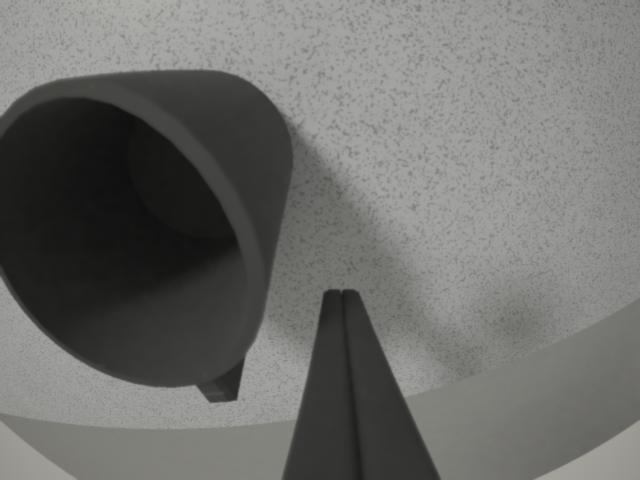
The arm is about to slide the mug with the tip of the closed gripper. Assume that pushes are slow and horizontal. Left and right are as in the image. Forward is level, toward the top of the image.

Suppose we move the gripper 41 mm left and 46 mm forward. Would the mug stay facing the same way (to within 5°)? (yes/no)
no
